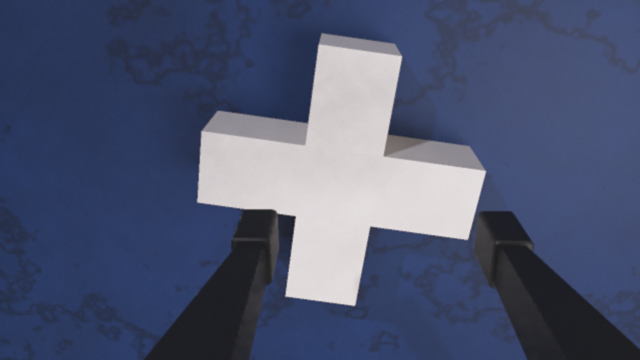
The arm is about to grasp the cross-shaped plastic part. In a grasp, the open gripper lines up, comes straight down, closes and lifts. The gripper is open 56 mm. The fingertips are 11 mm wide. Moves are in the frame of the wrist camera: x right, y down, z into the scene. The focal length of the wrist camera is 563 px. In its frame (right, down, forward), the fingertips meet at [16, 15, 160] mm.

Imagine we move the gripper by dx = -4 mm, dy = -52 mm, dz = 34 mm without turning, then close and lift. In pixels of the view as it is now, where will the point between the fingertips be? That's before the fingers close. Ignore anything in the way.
[355, 73]

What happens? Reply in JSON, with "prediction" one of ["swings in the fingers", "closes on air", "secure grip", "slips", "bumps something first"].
{"prediction": "closes on air"}

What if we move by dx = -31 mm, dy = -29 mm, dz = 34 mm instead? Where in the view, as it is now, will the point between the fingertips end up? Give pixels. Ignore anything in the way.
[277, 138]

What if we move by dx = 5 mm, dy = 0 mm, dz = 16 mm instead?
[388, 226]

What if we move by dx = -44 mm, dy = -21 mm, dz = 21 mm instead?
[233, 161]
